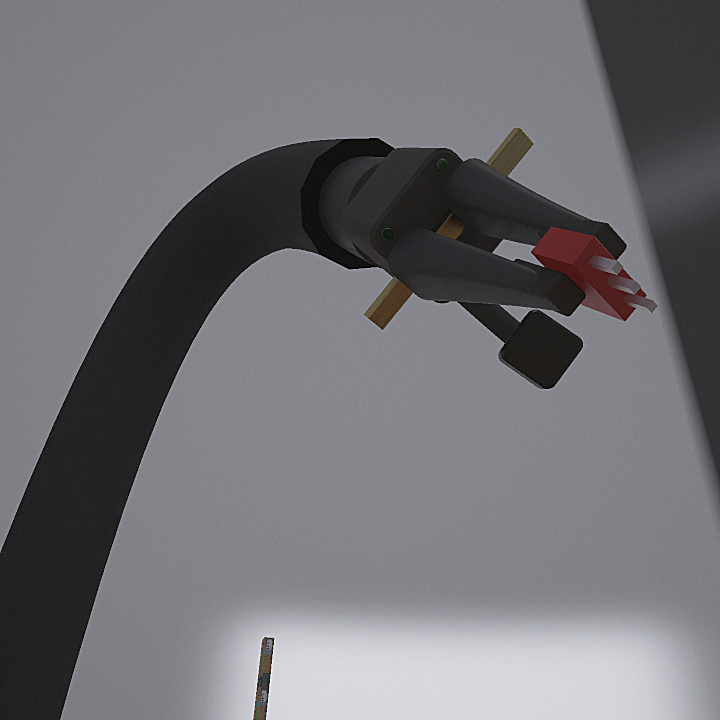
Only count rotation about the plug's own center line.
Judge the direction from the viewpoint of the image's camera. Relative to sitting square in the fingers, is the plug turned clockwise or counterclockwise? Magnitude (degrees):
0.0°
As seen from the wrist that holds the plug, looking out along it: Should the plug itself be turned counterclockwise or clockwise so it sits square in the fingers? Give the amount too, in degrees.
0.0°
